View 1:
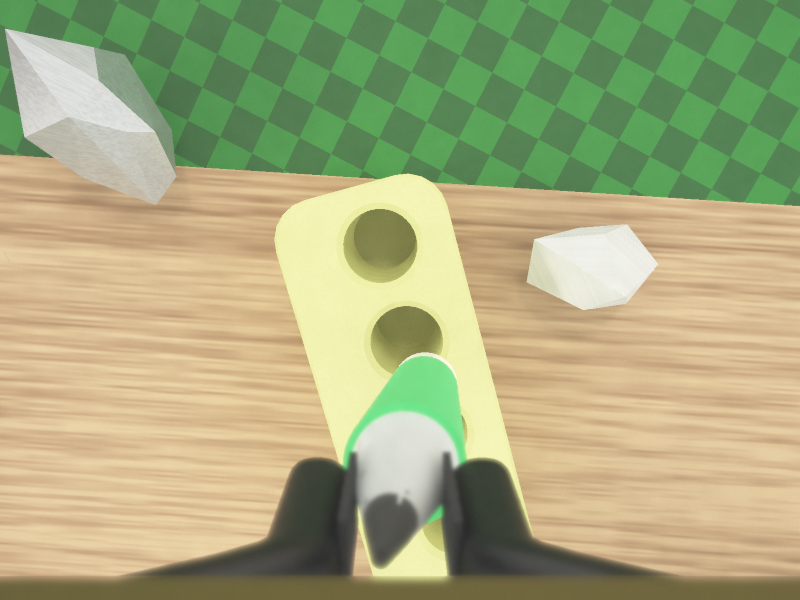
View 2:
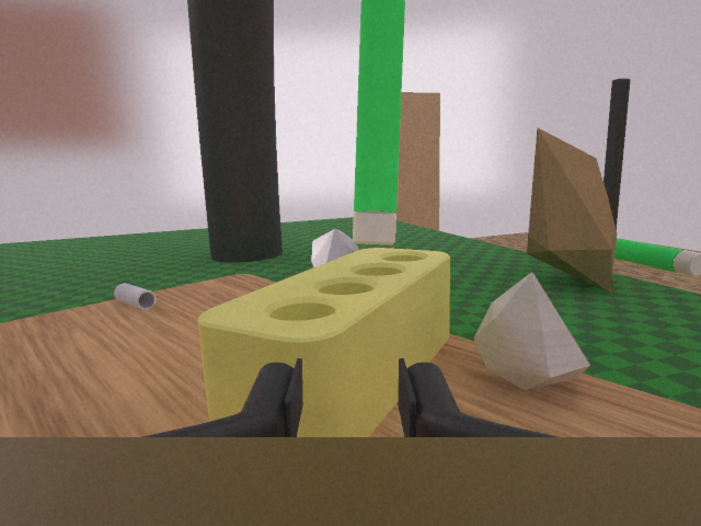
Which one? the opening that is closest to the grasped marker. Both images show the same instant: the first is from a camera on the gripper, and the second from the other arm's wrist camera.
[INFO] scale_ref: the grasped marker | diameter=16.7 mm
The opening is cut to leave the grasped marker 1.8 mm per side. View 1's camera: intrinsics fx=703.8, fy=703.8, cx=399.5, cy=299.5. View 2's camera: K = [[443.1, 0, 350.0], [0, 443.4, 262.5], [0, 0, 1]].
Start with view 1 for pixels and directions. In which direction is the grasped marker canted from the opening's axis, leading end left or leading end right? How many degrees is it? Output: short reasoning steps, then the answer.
Leading end at x=425, y=383
50 mm back along its center line: x=417, y=415
If it were straight, that would be at x=431, y=455
The difference has a component of 13.8 px left
At about 5.23 px/mm, that's 13.8 / 5.23 = 2.6 mm
Its rear end leans asin(2.6 / 50) = 3° that way, so its leading end points right
Answer: right, 3°
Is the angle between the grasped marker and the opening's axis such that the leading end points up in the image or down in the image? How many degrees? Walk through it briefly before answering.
Leading end at x=425, y=383
50 mm back along its center line: x=417, y=415
If it were straight, that would be at x=431, y=455
The difference has a component of 39.2 px up in the image
At about 5.0 px/mm, that's 39.2 / 5.0 = 7.8 mm
Its rear end leans asin(7.8 / 50) = 9° that way, so its leading end points down in the image
Answer: down, 9°
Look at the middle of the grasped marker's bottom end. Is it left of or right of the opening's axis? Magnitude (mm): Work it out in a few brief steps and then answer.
Leading end at x=425, y=383, opening at x=406, y=343
Gap along the axis ≈ 12.2 mm
Pushed straight in, it lands at x=424, y=371
Its miss has a component of 17.8 px right
Scale that way ≈ 3.6 px/mm
Offset = 17.8 / 3.6 = 4.9 mm
Answer: right, 4.9 mm
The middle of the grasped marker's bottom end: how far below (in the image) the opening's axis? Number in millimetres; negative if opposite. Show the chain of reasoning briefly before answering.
Leading end at x=425, y=383, opening at x=406, y=343
Gap along the axis ≈ 12.2 mm
Pushed straight in, it lands at x=424, y=371
Its miss has a component of 28.6 px down in the image
Scale that way ≈ 3.5 px/mm
Offset = 28.6 / 3.5 = 8.2 mm
Answer: 8.2
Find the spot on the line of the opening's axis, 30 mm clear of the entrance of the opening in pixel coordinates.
x=406, y=371
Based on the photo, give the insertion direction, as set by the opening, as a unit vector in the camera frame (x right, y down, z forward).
[0.01, -0.16, 0.99]
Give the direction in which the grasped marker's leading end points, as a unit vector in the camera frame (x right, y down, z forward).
[0.07, 0.00, 1.00]
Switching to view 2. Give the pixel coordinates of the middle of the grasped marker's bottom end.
x=373, y=244
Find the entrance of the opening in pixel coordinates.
x=378, y=268
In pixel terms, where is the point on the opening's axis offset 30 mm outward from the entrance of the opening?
x=376, y=196
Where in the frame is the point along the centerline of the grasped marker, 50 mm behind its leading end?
x=378, y=113
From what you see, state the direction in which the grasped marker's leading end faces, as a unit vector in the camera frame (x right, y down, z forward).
[-0.04, 1.00, 0.07]
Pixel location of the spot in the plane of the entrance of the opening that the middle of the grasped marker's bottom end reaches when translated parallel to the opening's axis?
x=374, y=274
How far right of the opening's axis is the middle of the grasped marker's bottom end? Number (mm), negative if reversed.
-1.6
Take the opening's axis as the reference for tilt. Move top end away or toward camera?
toward
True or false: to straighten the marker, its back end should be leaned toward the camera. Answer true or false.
true
